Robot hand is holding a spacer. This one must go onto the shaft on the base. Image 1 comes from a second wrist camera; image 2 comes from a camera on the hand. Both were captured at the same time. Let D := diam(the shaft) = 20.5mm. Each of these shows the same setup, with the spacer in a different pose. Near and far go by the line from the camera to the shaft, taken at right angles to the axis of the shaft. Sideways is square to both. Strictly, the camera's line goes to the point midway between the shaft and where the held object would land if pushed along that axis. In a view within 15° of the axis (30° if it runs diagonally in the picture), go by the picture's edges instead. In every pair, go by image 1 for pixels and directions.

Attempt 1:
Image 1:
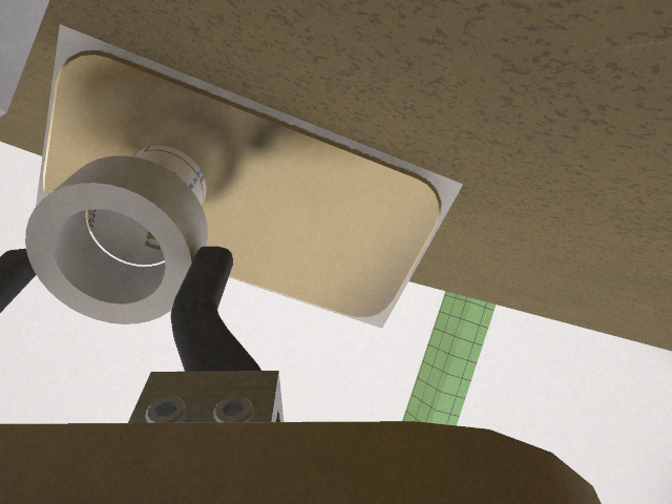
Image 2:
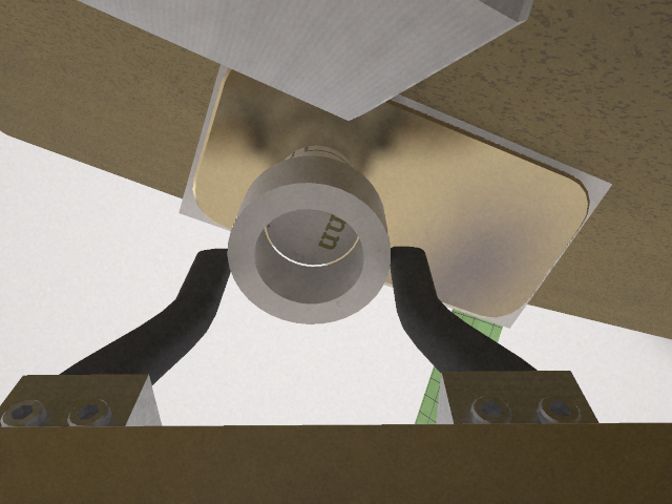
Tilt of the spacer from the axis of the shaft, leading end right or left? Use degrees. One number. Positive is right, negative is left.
0.0

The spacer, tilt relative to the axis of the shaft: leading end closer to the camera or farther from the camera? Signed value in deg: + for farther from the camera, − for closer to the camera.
0.0
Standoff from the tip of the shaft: 0 mm

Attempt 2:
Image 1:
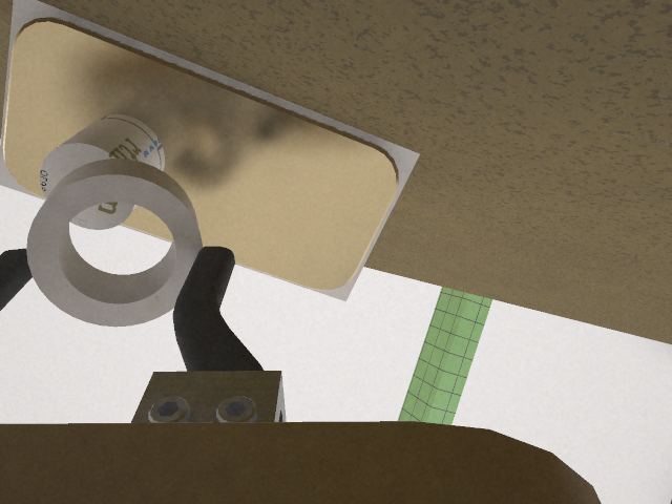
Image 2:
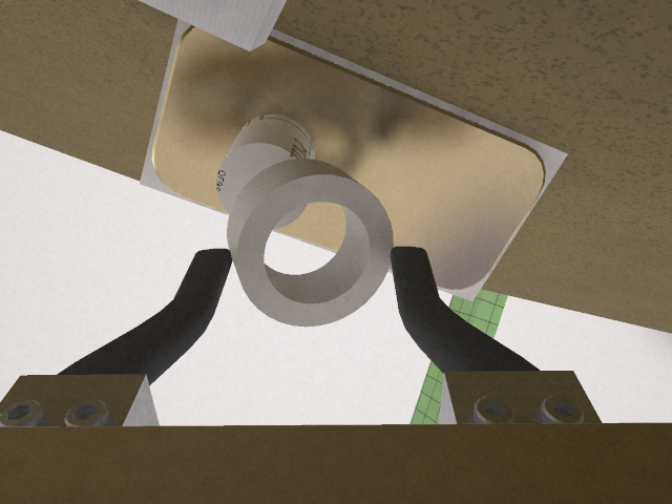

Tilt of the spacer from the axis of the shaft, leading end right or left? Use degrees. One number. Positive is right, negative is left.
-7.3

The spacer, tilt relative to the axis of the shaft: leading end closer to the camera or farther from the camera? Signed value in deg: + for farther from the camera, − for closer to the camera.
18.2
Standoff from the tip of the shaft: 5 mm

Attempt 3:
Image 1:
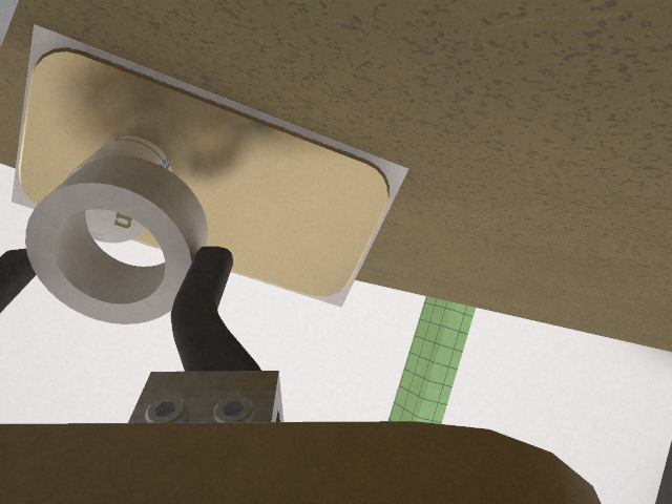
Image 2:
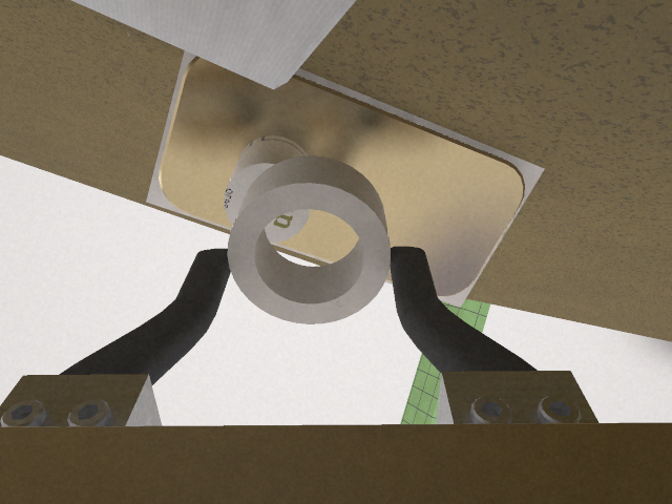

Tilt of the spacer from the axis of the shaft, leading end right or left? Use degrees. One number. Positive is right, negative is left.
2.2

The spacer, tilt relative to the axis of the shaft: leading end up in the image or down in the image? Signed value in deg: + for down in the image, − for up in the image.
-1.4
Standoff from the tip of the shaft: 12 mm

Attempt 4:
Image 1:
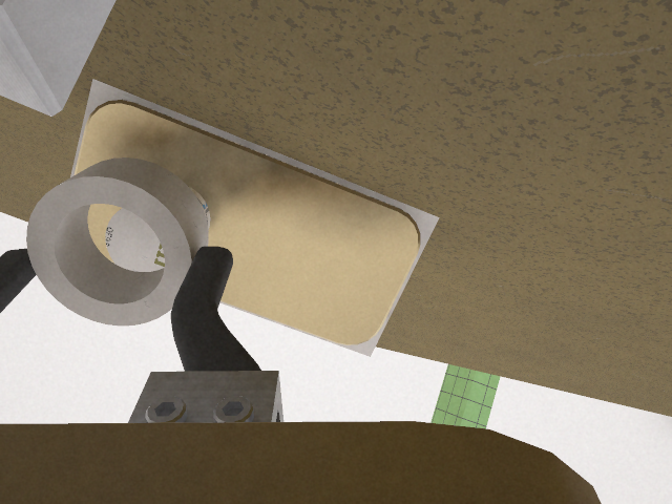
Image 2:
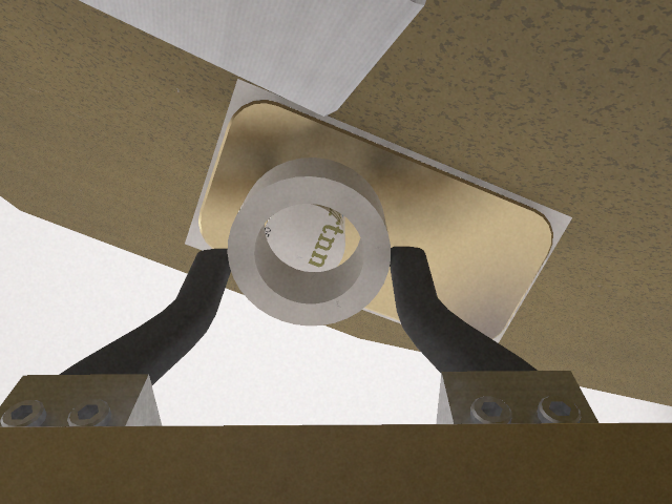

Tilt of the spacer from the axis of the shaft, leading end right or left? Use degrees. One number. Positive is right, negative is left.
0.0

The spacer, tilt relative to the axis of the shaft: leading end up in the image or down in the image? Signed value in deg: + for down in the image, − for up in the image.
-2.9
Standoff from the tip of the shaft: 13 mm

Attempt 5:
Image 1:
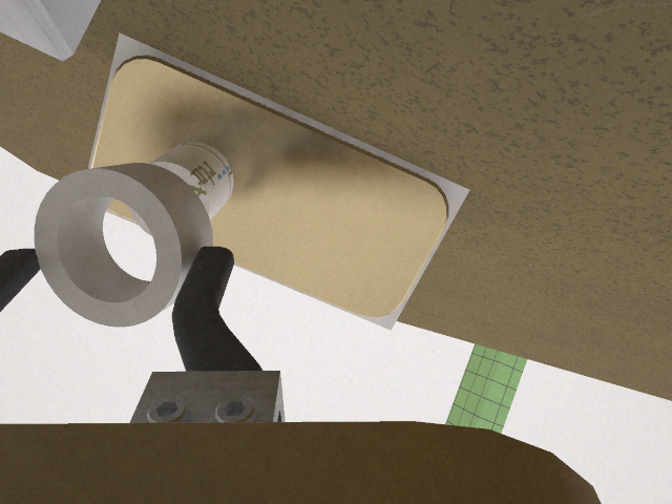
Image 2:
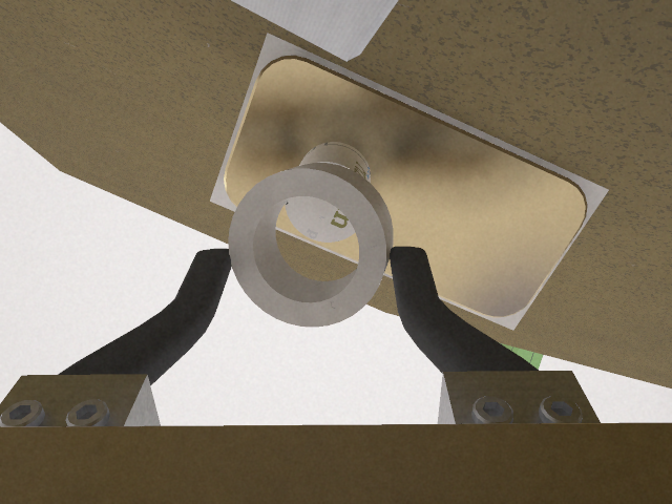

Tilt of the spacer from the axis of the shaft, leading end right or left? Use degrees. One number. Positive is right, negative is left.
6.5

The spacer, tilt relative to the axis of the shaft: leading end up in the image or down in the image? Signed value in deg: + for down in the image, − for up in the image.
9.4
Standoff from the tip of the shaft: 15 mm

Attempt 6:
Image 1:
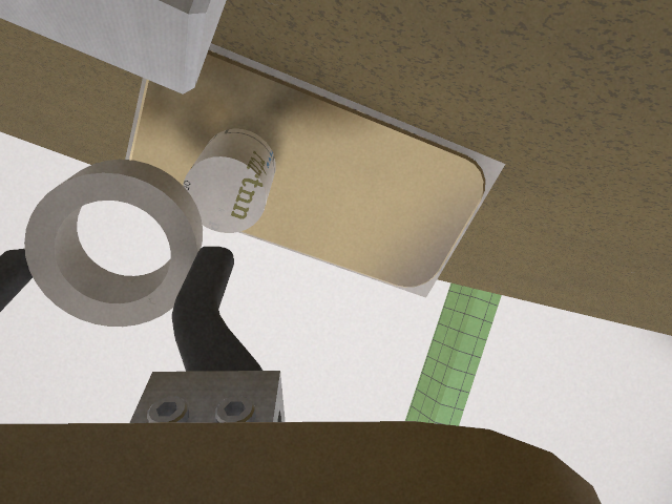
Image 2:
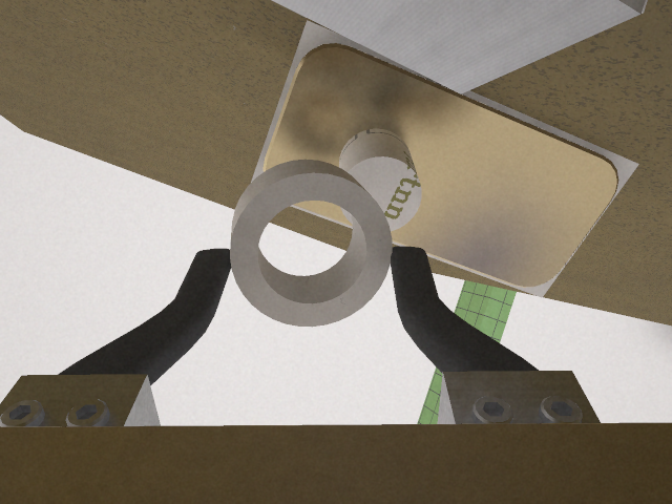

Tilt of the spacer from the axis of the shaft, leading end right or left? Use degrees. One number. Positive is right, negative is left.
-2.4

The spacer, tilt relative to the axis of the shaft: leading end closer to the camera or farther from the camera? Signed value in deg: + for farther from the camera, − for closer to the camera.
13.6
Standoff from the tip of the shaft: 18 mm
